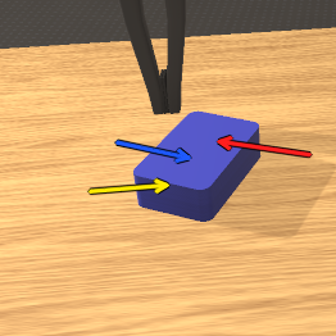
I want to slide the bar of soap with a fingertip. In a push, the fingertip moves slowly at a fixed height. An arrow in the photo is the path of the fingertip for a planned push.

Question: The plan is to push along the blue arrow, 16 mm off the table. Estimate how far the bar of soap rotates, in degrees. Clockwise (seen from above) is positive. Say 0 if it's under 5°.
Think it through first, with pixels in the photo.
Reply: The push goes from [117, 142] to [188, 157].
In the photo, it goes mostly right.
The center of mass is at [200, 162].
The push's line passes through the center of mass.
Pushing right, through the center of mass, slides it with almost no turn.
Answer: 0
